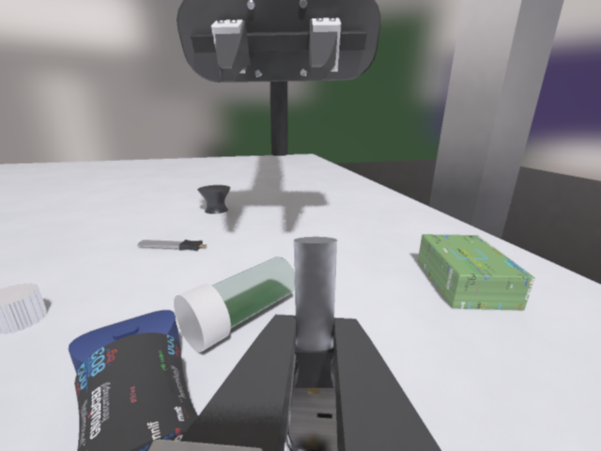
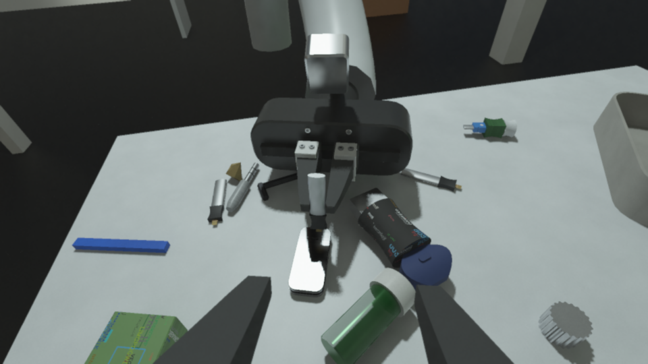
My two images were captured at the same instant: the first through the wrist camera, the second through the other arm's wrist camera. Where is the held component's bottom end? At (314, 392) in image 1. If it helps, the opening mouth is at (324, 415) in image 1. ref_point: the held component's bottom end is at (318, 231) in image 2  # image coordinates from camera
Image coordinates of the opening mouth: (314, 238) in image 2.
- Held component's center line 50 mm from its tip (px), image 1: (315, 263)
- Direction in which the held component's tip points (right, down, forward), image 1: [0.02, 0.92, 0.38]
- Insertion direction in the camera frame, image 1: [0.00, 0.94, 0.35]
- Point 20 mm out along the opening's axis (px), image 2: (313, 223)
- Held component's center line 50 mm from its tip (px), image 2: (316, 183)
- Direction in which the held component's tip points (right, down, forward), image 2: [0.02, 0.75, 0.67]
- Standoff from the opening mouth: 10.5 mm
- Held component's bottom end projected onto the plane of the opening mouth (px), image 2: (319, 239)
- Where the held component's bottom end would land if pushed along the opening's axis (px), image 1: (313, 414)

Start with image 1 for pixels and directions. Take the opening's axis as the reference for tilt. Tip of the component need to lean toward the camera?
Yes

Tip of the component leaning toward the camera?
No
